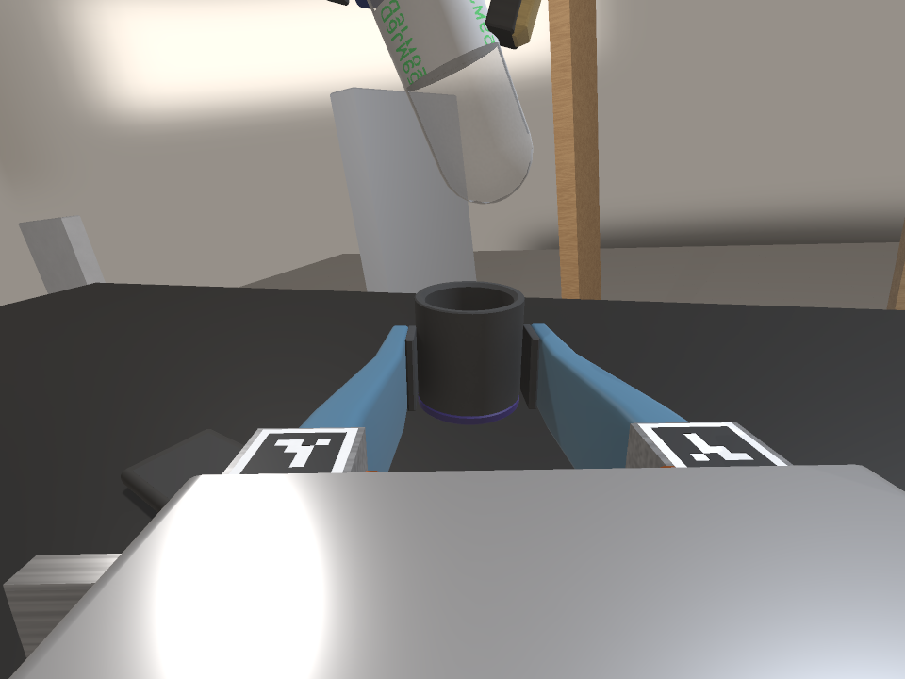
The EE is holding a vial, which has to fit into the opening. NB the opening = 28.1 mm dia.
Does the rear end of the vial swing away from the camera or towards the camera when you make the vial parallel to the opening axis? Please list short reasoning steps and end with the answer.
If it were straight, the vial would be seen about 84° from end-on
It's seen about 82° from end-on
Its rear end leans 84 - 82 = 2° towards the camera, so its leading end points away from the camera
=> Away

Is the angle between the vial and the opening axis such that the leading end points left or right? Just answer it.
Right

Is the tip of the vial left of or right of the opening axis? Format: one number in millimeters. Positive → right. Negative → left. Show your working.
Leading end at [501, 199], opening at [469, 295]
Gap along the axis ≈ 29.2 mm
Pushed straight in, it lands at [498, 296]
Its miss has a component of 29.2 px right
Scale that way ≈ 3.2 px/mm
Offset = 29.2 / 3.2 = 9.1 mm
=> +9.1
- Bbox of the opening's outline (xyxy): [425, 283, 514, 309]
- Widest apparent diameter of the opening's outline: 89 px
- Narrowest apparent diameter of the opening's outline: 26 px
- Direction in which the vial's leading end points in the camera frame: [0.40, 0.85, 0.35]
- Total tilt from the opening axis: 23°
